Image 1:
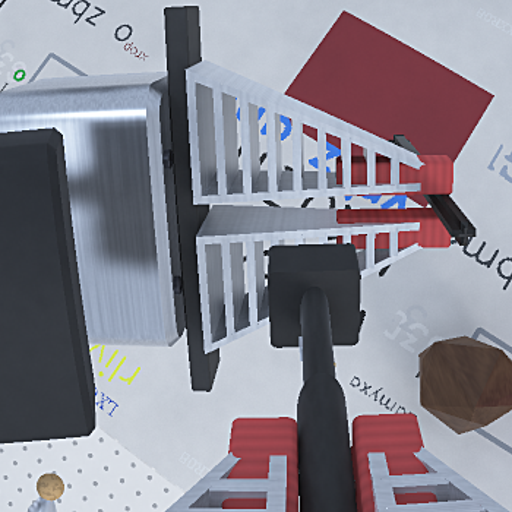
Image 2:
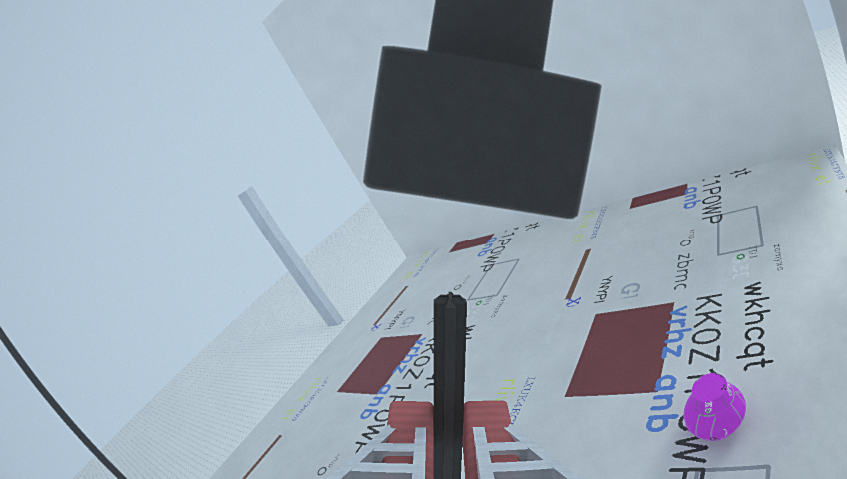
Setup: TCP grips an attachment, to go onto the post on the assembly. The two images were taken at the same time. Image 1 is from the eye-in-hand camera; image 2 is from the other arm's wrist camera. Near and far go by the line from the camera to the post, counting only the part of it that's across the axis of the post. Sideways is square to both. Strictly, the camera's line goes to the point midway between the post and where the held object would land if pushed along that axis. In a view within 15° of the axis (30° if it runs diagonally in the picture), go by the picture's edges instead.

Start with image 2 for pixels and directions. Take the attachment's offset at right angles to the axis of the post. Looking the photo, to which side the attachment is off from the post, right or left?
Right
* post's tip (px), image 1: (465, 235)
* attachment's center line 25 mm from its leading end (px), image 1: (317, 357)
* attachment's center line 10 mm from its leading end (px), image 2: (483, 79)
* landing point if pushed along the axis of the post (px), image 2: (460, 417)
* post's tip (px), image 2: (450, 295)
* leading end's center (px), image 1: (312, 281)
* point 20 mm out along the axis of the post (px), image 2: (451, 184)
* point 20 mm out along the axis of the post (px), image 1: (487, 265)

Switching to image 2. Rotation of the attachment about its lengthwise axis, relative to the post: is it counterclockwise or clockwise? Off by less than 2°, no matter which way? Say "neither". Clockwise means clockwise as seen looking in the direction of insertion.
neither

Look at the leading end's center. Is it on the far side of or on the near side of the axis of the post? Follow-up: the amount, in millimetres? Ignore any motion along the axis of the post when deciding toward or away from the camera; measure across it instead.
37.1 mm to the near side

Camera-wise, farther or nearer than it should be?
Nearer

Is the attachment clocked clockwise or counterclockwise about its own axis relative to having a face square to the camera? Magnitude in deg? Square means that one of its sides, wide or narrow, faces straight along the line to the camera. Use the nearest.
5.1° counterclockwise
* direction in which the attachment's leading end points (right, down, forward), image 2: [-0.15, 0.96, 0.24]
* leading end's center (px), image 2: (465, 187)
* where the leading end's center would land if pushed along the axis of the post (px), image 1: (309, 239)

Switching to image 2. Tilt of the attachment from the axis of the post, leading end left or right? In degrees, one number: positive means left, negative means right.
8.5

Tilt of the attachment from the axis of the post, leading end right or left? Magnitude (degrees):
8.5° left
